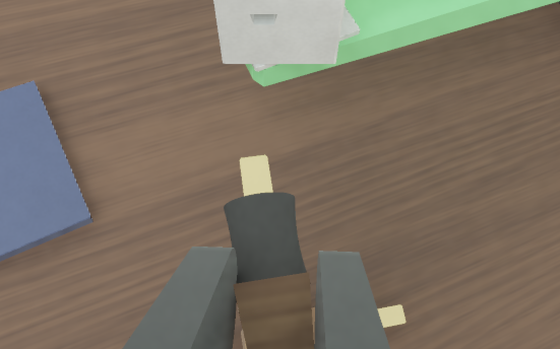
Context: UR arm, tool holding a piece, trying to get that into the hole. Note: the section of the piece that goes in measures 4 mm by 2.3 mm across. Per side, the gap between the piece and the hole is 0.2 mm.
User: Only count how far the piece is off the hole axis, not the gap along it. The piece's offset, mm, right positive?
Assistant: -1.3 mm
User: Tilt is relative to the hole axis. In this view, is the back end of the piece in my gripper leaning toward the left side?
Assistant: No
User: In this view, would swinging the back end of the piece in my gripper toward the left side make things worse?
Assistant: No
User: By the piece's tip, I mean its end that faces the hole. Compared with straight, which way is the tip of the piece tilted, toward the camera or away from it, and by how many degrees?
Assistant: Away from the camera, 5.5°
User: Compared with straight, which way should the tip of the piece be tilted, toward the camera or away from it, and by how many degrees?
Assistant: Toward the camera, 5.5°
